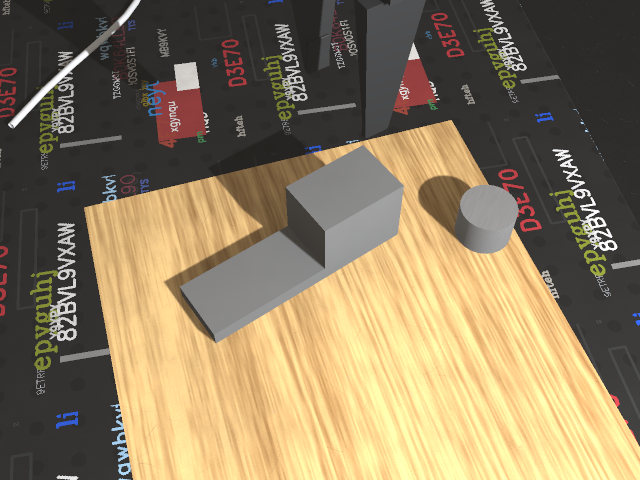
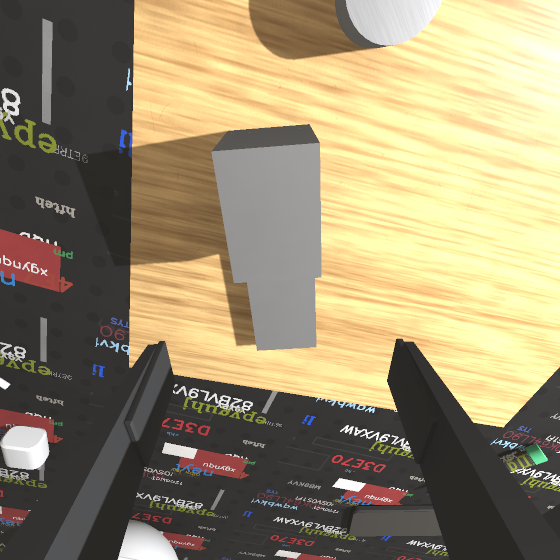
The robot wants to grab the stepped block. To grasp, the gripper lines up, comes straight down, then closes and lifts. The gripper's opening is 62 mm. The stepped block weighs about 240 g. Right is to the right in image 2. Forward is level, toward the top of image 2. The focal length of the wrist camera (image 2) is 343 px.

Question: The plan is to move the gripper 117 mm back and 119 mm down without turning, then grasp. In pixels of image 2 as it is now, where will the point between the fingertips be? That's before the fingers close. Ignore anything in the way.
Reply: (280, 358)

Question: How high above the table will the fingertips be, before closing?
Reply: 32 mm

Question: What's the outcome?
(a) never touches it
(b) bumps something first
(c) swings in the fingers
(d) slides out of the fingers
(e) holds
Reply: a

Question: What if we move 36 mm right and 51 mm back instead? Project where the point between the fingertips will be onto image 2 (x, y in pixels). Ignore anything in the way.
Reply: (381, 462)

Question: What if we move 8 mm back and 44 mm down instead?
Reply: (280, 297)
